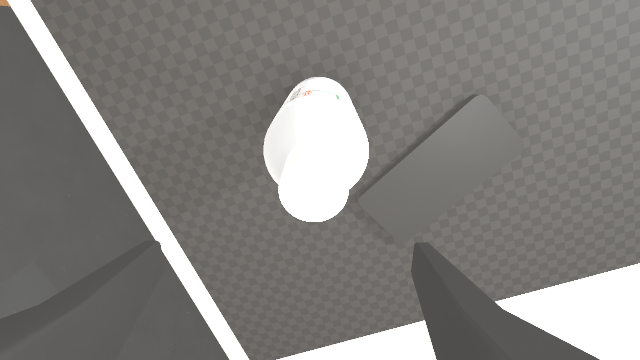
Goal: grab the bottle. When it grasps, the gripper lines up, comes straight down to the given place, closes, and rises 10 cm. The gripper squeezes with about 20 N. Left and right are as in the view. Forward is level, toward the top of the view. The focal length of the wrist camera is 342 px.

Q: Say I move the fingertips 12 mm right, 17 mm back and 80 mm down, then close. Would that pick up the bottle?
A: No.
